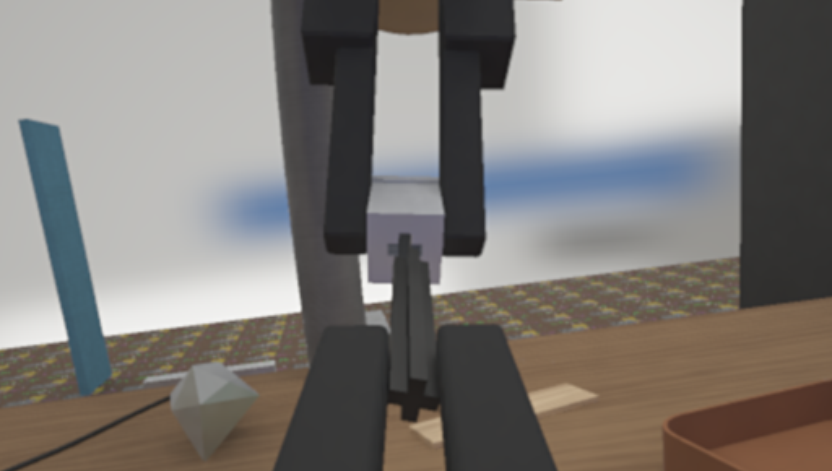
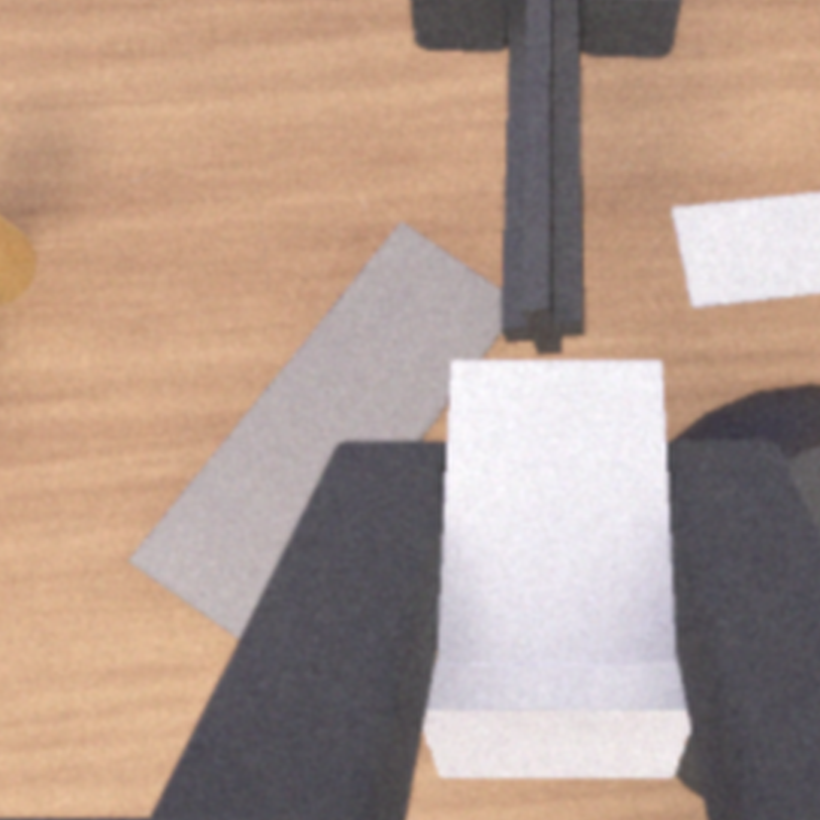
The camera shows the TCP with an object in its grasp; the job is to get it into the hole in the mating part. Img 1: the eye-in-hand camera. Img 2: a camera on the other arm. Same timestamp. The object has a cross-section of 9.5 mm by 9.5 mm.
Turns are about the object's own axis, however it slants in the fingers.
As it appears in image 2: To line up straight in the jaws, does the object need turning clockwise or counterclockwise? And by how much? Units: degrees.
12° clockwise
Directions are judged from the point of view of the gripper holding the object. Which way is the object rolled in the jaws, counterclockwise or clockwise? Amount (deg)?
12° clockwise
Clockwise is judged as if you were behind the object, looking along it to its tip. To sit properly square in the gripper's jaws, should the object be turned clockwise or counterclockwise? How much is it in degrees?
12° counterclockwise
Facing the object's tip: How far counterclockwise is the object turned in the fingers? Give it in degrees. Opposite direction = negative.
12
